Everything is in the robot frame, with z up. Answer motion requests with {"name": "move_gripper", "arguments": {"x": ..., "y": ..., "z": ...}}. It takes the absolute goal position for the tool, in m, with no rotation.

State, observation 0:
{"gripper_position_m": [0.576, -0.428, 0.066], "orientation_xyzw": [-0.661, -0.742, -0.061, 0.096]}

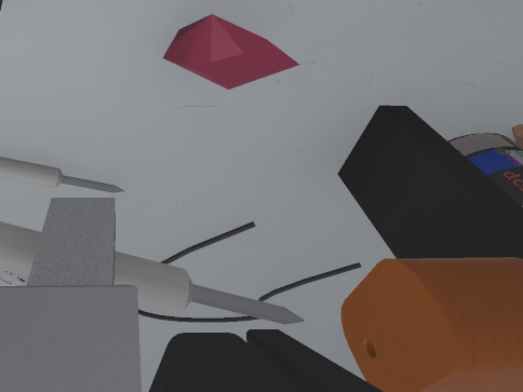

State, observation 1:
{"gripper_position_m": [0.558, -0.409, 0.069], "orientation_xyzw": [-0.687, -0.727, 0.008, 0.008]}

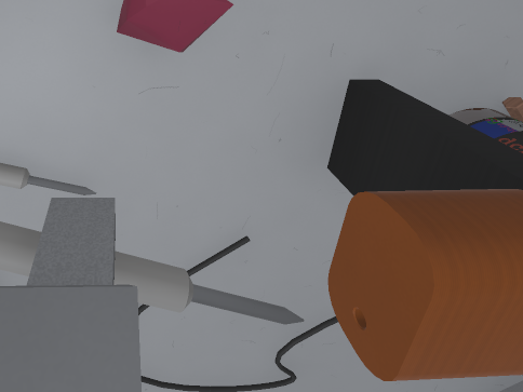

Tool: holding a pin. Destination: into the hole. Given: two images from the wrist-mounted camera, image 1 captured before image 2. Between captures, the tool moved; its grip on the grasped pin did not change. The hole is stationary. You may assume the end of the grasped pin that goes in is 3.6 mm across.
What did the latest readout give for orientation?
[-0.687, -0.727, 0.008, 0.008]
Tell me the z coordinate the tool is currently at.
0.069
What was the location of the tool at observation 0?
[0.576, -0.428, 0.066]
